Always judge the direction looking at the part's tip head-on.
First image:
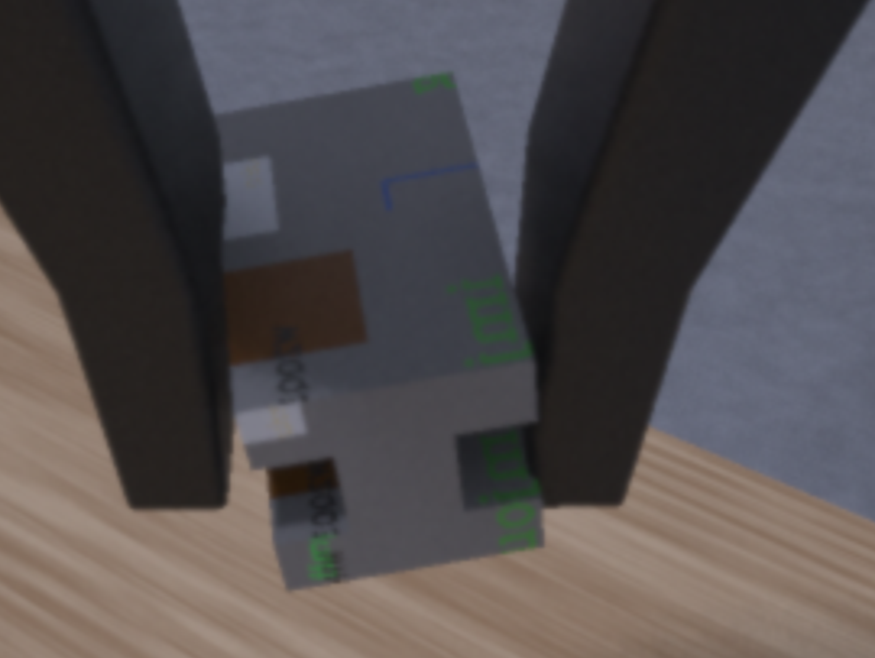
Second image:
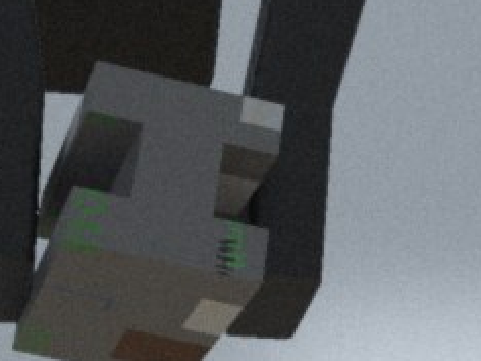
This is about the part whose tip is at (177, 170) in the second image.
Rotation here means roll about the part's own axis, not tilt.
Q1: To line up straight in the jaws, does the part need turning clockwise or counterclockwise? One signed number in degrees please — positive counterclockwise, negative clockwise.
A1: +7
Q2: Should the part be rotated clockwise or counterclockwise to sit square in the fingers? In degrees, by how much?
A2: 7° counterclockwise
